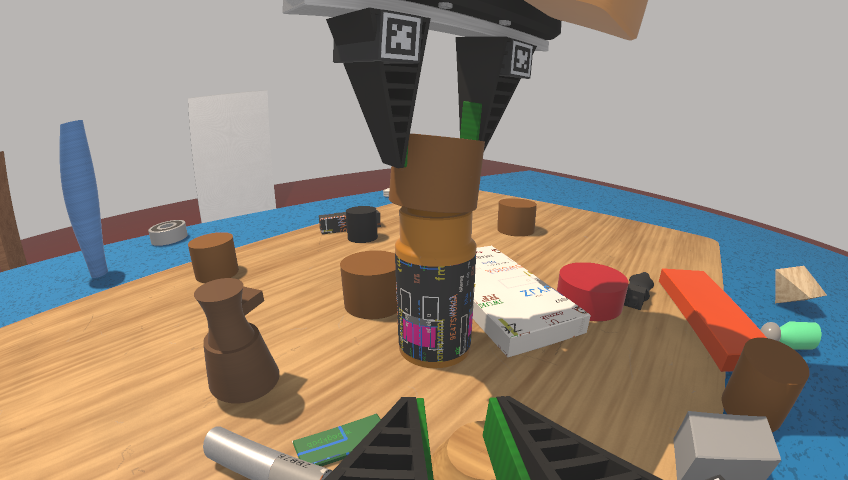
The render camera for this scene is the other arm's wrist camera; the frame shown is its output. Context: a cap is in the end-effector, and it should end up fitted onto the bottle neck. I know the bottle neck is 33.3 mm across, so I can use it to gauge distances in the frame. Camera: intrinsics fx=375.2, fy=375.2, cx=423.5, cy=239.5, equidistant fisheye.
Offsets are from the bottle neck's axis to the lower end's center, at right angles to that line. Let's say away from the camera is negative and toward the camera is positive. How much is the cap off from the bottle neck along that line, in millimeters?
+4.2 mm
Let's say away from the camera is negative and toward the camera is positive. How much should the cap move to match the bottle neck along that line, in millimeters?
-4.2 mm
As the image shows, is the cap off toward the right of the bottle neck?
No
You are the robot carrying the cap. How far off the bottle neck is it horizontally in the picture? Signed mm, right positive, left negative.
-1.4 mm
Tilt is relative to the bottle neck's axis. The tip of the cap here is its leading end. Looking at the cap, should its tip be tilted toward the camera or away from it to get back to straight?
away
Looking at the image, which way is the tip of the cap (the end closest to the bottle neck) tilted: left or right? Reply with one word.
left
